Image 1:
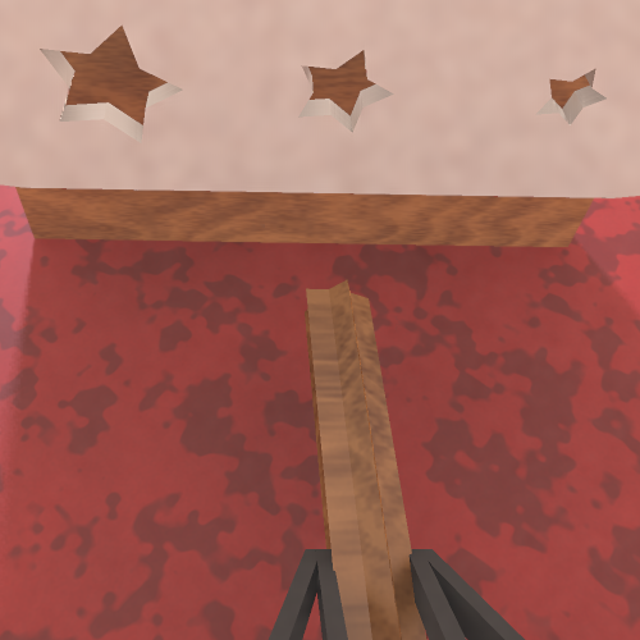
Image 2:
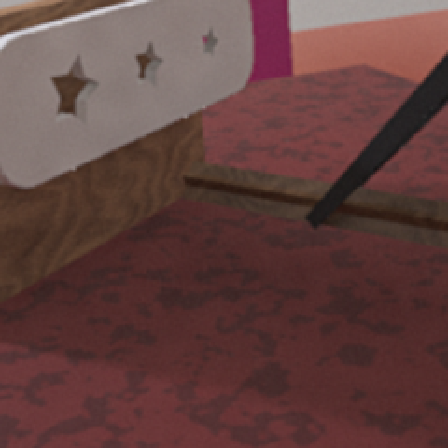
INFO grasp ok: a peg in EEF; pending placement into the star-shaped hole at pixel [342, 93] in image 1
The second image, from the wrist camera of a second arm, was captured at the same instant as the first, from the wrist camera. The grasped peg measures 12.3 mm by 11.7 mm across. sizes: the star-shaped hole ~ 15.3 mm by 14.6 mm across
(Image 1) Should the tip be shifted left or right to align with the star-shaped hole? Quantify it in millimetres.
Right, 4.5 mm

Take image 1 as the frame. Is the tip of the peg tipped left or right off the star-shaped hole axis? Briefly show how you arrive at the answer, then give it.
Tip at (333, 299)
50 mm back along its center line: (372, 606)
If it were straight, that would be at (356, 603)
The difference has a component of 16.0 px right
At about 7.53 px/mm, that's 16.0 / 7.53 = 2.1 mm
Its back end leans asin(2.1 / 50) = 2° that way, so its tip points left
Answer: Left

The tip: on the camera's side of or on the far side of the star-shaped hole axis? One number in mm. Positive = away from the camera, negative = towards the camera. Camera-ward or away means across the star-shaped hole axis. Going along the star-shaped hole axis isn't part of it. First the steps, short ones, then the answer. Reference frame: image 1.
Image 1: tip at (333, 299), star-shaped hole at (342, 93)
Image 2: tip at (191, 181), star-shaped hole at (148, 65)
Let g be the gap along the axis, d the offset away from image 1's camera, and s the offset to the right in image 1
s ≈ -4.5 mm
In image 1 it looks 36.7 mm out along the axis: 0.58 g + 0.81 d + 0.03 s = 36.7
In image 2 it looks 35.6 mm across the axis (down is positive): 0.91 d - 0.4 s = 35.6
Solving: g = 11.6 mm, d = 37.1 mm
Answer: 37.1

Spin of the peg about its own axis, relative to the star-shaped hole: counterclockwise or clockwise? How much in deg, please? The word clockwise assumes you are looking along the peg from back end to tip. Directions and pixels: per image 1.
Counterclockwise, 1°

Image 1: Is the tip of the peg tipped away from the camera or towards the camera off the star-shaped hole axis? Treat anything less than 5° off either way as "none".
none

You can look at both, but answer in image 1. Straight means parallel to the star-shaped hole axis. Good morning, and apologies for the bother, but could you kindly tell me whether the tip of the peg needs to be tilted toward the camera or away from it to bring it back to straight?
Away

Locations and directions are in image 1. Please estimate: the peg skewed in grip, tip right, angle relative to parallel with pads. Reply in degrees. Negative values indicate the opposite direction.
-3
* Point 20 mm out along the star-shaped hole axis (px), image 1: (352, 181)
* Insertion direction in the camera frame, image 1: [0.00, -0.74, 0.67]
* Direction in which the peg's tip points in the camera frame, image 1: [-0.05, -0.77, 0.64]
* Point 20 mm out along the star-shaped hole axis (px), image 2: (201, 68)
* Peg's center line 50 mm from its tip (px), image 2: (341, 207)
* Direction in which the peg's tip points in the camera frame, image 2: [-0.83, -0.07, 0.55]
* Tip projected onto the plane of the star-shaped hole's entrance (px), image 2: (161, 176)
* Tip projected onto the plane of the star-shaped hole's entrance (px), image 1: (330, 252)
